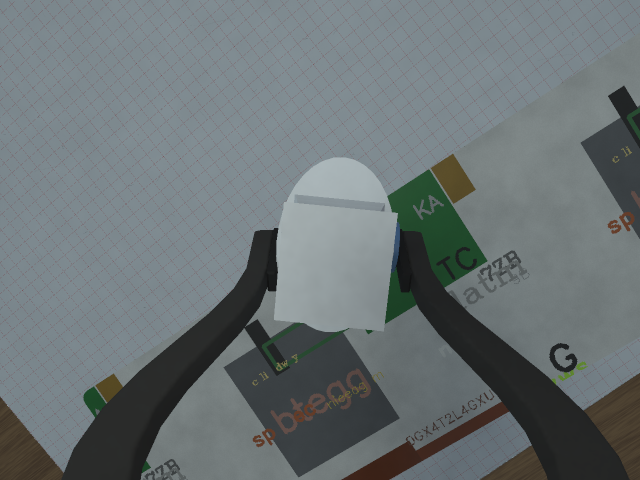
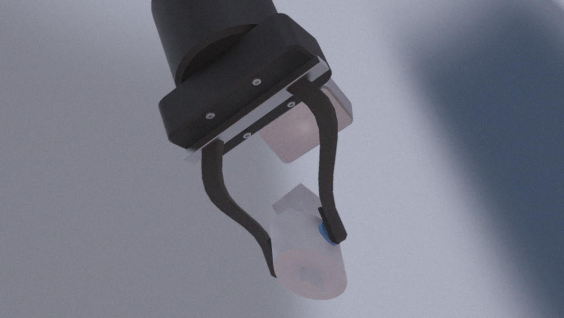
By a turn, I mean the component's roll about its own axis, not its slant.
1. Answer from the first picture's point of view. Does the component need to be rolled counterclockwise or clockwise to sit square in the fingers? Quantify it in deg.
counterclockwise, 5 degrees
